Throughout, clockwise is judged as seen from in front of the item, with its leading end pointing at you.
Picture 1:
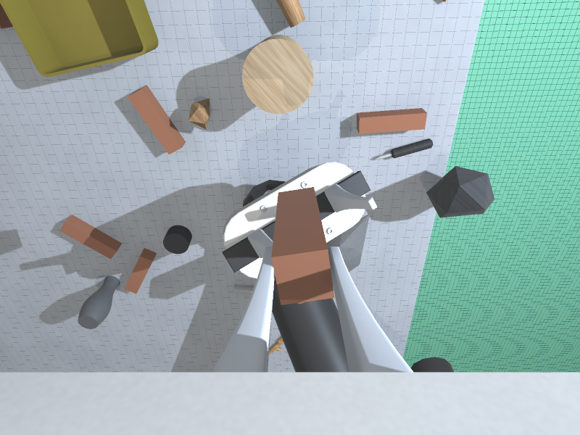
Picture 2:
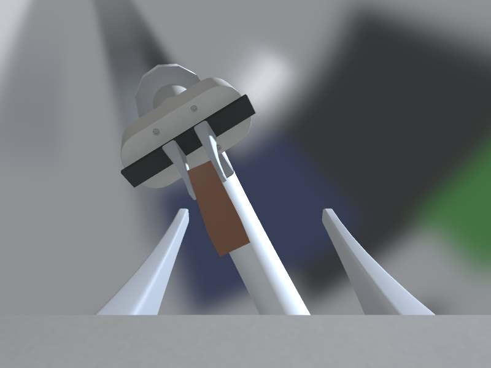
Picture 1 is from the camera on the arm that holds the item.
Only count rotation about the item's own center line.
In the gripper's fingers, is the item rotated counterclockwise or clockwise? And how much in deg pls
clockwise, 9°
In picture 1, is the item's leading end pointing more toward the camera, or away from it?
away
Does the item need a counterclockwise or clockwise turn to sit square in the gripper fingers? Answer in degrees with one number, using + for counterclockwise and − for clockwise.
9
